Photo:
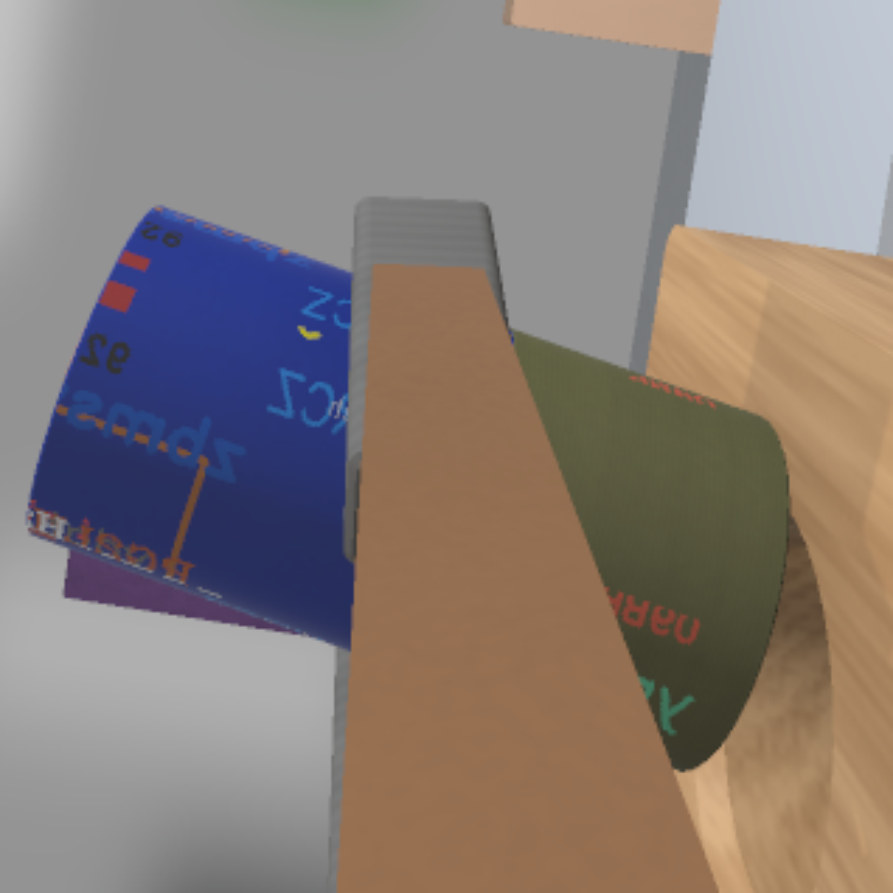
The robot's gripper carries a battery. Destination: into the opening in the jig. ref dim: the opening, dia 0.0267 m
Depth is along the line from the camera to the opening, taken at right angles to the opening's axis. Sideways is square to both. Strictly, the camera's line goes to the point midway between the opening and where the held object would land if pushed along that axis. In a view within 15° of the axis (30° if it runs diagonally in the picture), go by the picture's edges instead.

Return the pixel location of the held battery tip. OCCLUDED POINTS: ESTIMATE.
[717, 585]
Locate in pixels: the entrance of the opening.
[753, 708]
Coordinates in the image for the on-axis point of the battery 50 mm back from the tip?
[96, 363]
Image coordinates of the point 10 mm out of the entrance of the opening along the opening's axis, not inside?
[619, 686]
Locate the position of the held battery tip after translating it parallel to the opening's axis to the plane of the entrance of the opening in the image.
[764, 592]
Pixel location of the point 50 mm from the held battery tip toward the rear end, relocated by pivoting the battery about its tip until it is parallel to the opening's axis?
[65, 482]
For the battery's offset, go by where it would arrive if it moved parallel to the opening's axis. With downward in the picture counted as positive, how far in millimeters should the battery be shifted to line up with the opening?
+8.0 mm
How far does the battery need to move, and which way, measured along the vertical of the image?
8.0 mm toward the bottom
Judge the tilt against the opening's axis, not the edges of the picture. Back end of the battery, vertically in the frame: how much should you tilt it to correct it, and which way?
10°, down
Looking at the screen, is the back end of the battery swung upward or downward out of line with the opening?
upward
